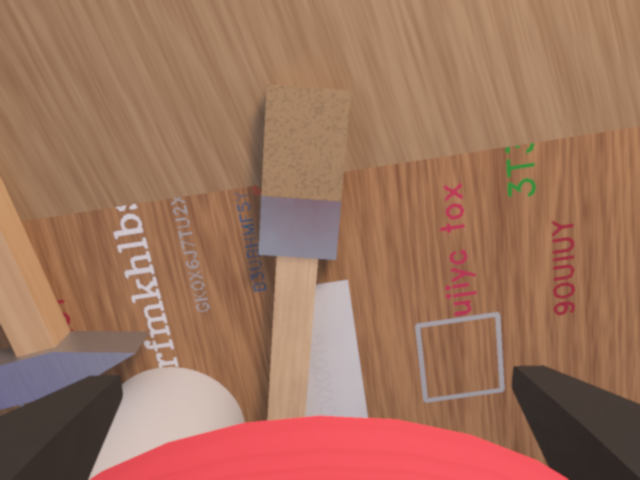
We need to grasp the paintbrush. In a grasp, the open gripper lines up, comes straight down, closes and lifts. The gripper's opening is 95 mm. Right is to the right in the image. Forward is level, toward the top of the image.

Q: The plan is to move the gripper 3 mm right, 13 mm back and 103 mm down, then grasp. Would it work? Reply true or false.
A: false

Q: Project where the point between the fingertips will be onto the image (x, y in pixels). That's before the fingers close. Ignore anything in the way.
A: (321, 279)

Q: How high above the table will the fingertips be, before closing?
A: 14 mm
